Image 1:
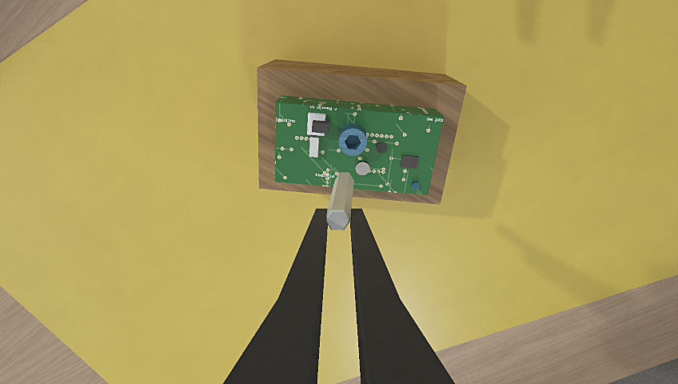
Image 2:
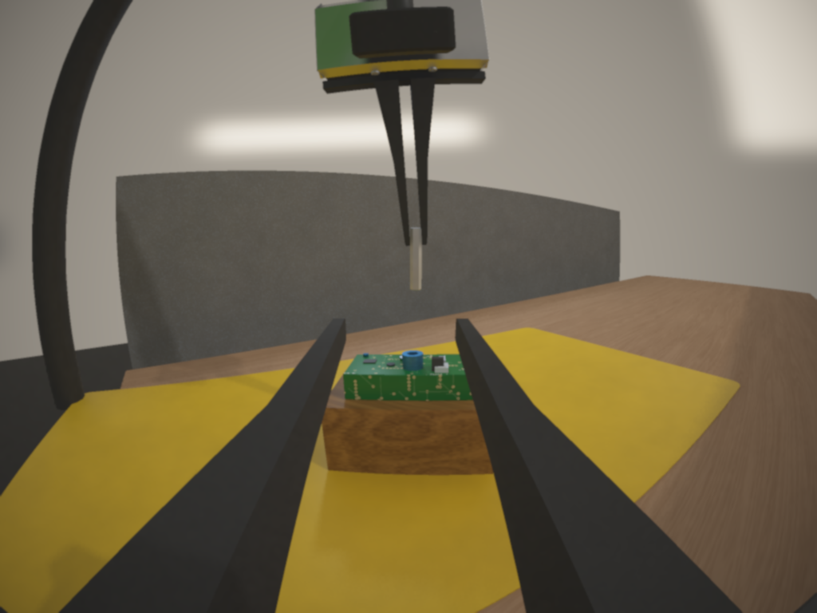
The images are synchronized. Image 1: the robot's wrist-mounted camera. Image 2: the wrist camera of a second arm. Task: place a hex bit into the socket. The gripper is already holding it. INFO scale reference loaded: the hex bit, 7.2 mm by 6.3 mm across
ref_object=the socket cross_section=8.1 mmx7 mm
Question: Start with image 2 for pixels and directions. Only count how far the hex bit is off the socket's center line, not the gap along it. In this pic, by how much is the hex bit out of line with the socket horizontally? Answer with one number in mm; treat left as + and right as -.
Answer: -3 mm
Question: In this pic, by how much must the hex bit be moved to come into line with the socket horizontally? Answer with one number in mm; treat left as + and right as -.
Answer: +3 mm
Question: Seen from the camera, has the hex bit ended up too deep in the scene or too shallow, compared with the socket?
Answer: Too deep
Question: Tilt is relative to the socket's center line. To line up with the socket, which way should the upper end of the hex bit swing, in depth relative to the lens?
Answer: Away from the lens
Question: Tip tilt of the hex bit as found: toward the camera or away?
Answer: As found, the tip is tilted 6° away from the camera.
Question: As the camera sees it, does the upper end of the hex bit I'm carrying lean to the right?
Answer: Yes
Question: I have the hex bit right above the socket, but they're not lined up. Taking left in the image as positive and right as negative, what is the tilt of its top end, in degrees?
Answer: -2°
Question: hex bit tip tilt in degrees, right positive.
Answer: -2
